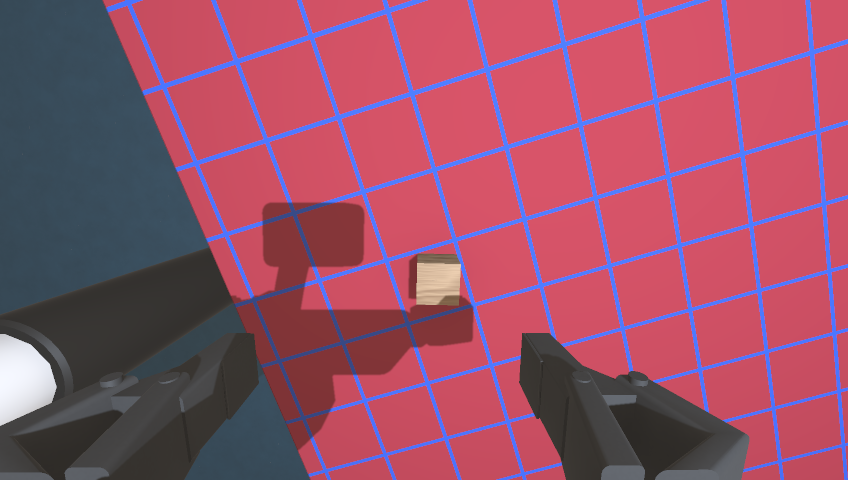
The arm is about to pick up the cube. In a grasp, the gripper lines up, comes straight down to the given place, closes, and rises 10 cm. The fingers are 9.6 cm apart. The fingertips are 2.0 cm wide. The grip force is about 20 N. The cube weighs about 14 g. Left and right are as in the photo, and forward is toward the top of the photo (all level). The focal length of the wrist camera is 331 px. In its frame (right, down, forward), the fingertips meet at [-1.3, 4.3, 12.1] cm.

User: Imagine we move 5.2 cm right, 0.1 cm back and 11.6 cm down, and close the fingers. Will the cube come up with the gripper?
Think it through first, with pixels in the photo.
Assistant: Open fingertips: [410, 272] and [545, 272]
Their height above the table: 1.3 cm
Way in: clear.
The fingers overlap it by 1.6 cm from their tips.
Width at the pads: 2.8 cm
Once gripped, the pads press on it head-on.
Weight: about 14 g
Center of mass: [437, 278], 0.4 cm horizontally from the middle of where it's gripped
The pads can hold that.
Answer: Yes.

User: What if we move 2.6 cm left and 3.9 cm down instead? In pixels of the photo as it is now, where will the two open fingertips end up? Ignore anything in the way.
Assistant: [242, 315] and [442, 314]

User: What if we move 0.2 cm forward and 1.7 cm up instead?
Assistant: [229, 382] and [536, 381]

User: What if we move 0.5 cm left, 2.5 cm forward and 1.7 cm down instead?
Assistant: [259, 278] and [499, 278]

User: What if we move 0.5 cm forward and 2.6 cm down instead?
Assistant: [284, 316] and [503, 316]

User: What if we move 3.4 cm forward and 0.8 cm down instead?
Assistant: [258, 262] and [519, 263]

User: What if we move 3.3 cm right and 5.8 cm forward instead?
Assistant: [341, 197] and [629, 197]

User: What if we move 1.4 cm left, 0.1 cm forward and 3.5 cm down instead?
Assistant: [263, 316] and [468, 316]

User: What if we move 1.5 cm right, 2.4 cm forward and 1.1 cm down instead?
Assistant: [303, 286] and [553, 286]
